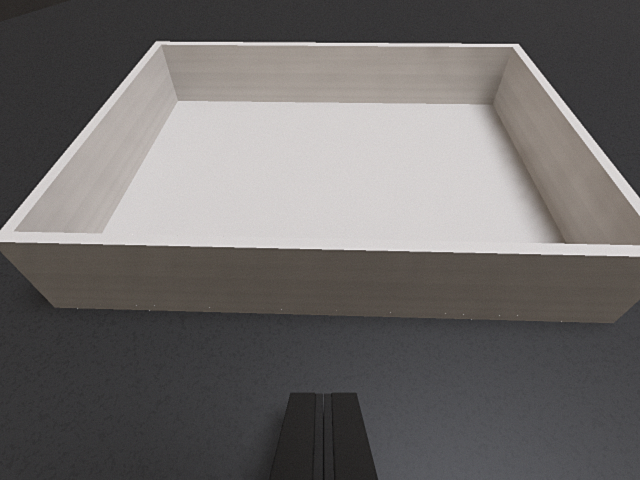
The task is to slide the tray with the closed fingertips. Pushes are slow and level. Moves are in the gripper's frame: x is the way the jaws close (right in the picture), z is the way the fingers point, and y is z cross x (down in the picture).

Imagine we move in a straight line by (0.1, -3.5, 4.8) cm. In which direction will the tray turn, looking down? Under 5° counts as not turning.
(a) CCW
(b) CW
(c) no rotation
c
